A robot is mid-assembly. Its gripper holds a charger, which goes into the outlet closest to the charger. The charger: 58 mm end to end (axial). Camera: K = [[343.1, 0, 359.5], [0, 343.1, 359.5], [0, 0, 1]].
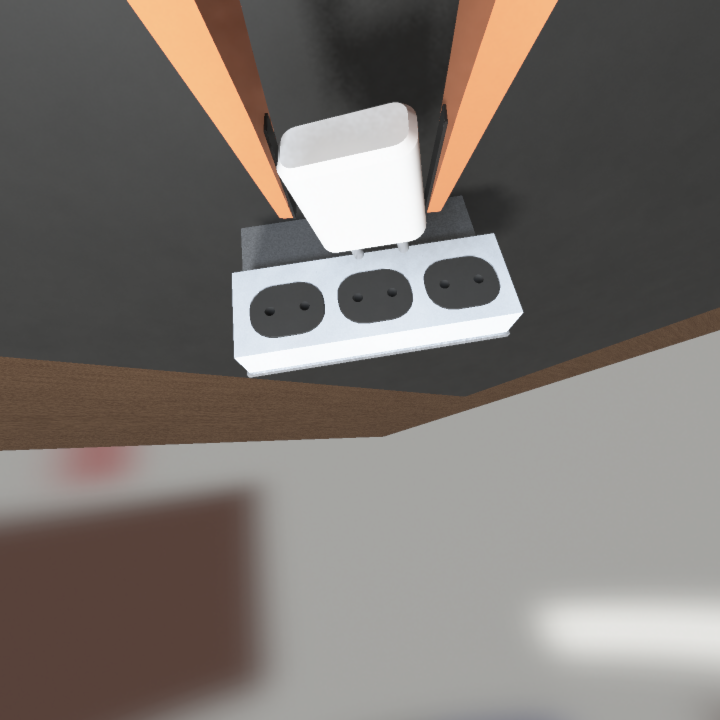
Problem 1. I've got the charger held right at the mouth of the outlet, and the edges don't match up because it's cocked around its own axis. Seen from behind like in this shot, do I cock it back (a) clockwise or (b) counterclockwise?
b

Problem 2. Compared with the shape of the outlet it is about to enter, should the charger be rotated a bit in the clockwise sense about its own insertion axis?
No

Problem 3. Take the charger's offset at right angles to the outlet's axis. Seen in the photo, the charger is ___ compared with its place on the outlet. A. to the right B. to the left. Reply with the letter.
A

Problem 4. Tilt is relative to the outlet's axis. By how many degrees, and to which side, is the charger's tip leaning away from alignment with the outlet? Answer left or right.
12 degrees, right

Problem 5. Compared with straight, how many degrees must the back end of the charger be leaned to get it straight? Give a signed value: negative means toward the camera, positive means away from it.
+8°

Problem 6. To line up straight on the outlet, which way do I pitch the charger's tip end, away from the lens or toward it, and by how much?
Toward the lens, 8°

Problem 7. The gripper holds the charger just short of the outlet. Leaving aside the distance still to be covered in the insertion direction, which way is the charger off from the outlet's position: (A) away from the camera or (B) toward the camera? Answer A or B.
B
